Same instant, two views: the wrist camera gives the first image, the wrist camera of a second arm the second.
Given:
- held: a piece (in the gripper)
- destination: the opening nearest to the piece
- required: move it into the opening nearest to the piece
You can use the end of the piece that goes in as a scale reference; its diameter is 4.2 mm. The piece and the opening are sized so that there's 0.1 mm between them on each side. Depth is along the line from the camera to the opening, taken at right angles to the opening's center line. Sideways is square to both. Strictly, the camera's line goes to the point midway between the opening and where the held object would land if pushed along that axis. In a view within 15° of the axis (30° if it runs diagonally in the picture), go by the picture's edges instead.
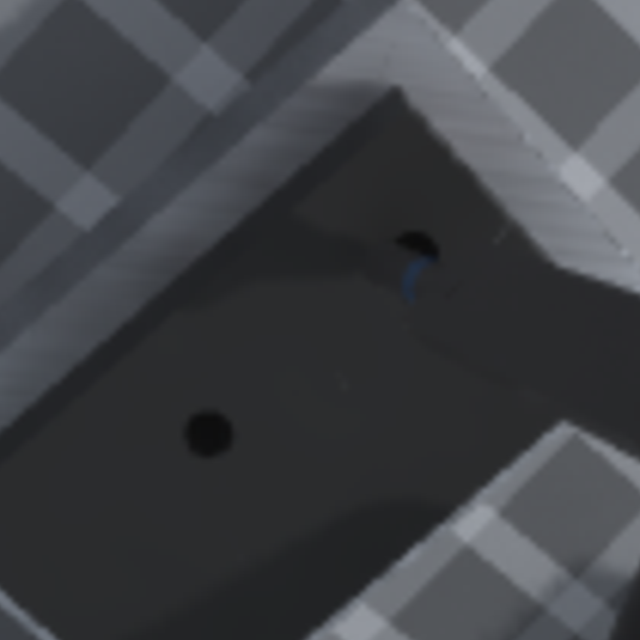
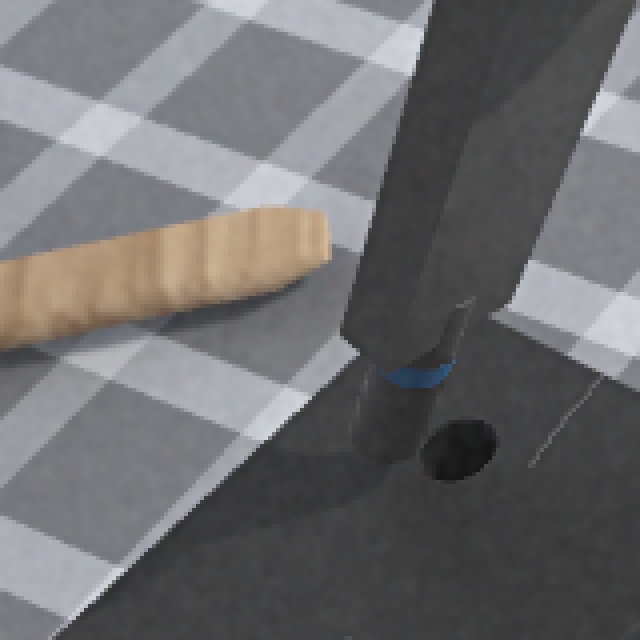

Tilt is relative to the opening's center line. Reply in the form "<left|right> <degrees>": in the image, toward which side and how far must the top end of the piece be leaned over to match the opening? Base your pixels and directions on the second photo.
left 28.1
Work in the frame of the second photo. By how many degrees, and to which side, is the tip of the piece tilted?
28.1° to the left
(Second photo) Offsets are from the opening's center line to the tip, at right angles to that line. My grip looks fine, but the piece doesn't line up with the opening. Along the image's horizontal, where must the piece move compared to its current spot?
To the right of it.
